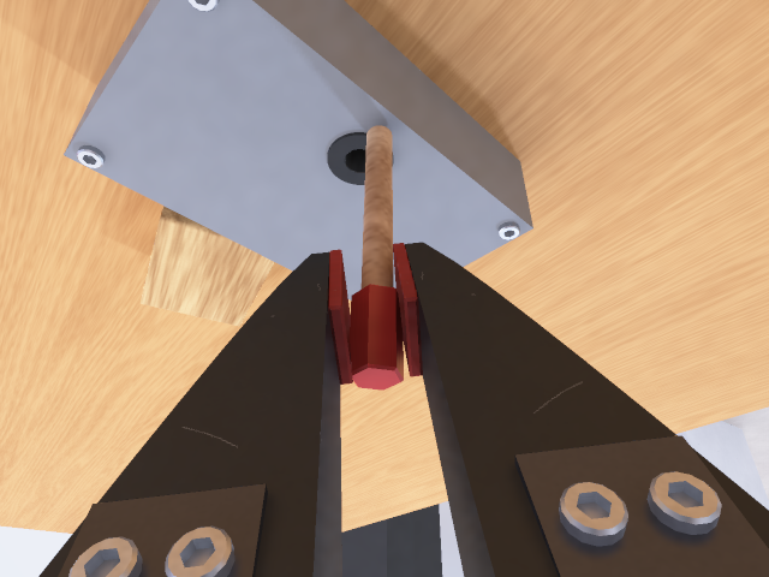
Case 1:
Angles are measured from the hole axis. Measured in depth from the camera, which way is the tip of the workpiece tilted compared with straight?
Away from the camera

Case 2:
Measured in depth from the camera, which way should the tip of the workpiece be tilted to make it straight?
Toward the camera

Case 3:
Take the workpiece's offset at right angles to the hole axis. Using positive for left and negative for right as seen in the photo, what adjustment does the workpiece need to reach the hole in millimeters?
+5 mm

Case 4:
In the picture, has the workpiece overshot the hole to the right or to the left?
It has overshot to the right.

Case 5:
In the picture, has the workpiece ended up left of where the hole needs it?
No

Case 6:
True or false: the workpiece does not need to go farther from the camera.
False

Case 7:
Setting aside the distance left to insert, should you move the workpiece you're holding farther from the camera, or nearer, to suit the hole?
Farther

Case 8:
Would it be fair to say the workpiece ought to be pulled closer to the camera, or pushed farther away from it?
pushed
